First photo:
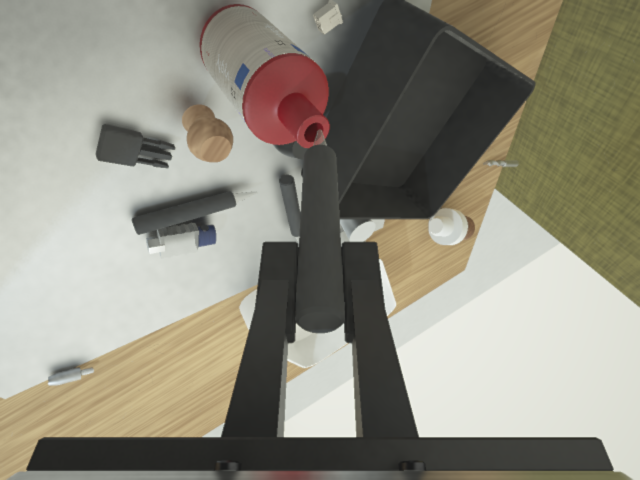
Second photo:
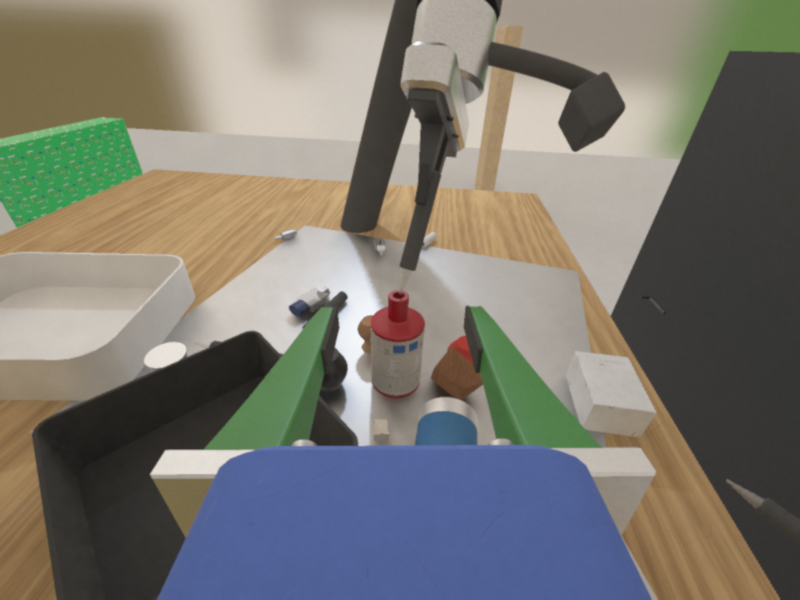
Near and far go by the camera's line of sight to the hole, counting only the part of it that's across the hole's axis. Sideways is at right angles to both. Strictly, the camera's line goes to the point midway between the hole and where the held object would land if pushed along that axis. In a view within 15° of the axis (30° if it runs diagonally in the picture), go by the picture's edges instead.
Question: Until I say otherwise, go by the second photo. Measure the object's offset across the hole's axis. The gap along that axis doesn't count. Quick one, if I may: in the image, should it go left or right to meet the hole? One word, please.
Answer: left

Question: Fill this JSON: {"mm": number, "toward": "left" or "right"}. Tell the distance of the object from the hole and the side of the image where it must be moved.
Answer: {"mm": 1, "toward": "left"}

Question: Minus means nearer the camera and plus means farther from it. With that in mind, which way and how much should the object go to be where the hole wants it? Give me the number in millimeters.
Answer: +2 mm

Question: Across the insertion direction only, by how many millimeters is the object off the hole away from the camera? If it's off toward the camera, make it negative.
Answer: -2 mm

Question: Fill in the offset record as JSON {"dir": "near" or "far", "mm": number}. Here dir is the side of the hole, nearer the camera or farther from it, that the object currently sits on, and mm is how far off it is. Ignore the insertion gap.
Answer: {"dir": "near", "mm": 2}

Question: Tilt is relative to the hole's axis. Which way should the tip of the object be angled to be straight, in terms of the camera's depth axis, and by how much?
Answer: Away from the camera, 27°

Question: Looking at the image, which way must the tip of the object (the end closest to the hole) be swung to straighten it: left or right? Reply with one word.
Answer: right

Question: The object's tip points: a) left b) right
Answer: a
